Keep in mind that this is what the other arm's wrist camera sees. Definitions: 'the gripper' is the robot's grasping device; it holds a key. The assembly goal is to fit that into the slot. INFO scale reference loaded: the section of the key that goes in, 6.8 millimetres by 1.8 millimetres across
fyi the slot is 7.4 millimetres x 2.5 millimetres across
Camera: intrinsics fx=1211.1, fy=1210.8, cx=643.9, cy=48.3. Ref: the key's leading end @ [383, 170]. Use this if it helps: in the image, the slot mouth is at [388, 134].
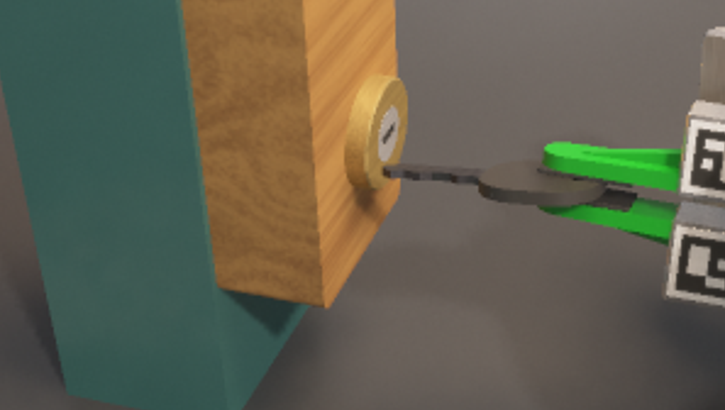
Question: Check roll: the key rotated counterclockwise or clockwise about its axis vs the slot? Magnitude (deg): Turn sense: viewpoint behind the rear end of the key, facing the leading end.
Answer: Can't tell exactly from this view: probably between 27° clockwise and 9° counterclockwise. I'd look again from closer, or from another side.
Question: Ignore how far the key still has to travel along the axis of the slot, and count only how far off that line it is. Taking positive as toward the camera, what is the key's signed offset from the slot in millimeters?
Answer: +16.2 mm
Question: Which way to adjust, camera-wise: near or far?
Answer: Far.
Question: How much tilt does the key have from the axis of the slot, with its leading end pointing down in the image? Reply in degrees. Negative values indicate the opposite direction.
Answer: 5
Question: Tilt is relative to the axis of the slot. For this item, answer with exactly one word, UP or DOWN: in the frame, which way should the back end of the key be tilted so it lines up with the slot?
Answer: DOWN
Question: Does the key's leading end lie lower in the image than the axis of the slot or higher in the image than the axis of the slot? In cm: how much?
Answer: 0.80 cm lower
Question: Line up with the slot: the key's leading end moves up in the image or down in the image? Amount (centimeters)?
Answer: 0.80 cm up
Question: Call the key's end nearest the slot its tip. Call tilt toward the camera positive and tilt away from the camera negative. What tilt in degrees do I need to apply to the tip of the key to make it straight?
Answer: +4°
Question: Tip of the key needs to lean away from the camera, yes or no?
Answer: No
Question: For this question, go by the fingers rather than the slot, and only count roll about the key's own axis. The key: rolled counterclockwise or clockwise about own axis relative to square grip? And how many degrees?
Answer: Unclear from this view: somewhere between 13° clockwise and 23° counterclockwise. I'd look again from closer, or from another side.
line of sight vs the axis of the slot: 72°
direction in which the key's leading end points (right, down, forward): [-0.98, -0.05, 0.18]
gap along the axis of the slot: 0.58 cm
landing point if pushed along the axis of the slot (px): [357, 165]
